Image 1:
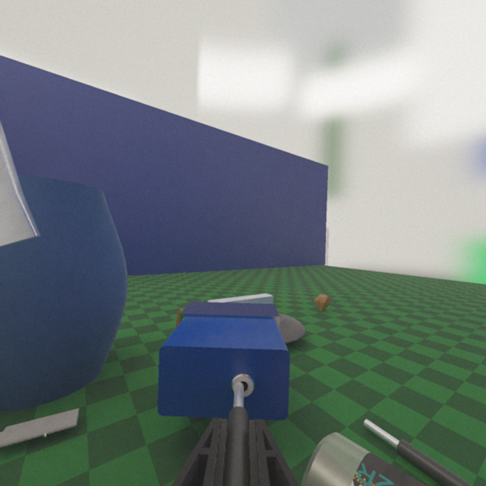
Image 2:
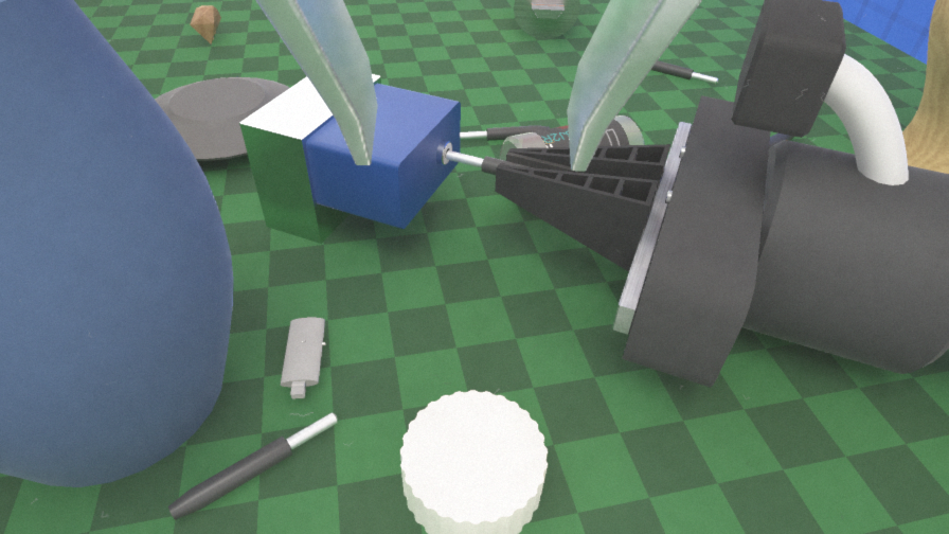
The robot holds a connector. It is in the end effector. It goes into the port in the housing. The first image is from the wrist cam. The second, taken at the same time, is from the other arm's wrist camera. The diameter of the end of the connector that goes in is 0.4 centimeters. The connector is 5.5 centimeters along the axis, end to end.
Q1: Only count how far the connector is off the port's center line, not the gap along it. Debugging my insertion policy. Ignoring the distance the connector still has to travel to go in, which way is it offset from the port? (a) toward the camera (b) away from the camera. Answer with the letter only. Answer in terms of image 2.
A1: a
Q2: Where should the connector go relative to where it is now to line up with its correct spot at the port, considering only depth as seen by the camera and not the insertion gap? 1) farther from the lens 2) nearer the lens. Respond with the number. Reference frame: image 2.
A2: 1
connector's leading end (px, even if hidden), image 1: (239, 385)
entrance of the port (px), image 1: (243, 386)
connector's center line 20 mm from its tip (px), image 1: (238, 419)
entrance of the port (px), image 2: (447, 153)
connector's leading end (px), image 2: (447, 154)
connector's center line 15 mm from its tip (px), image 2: (478, 162)
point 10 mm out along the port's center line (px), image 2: (468, 158)
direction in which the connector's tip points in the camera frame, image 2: [-0.92, -0.28, 0.27]
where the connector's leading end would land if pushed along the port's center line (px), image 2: (445, 154)
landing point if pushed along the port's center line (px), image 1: (239, 385)
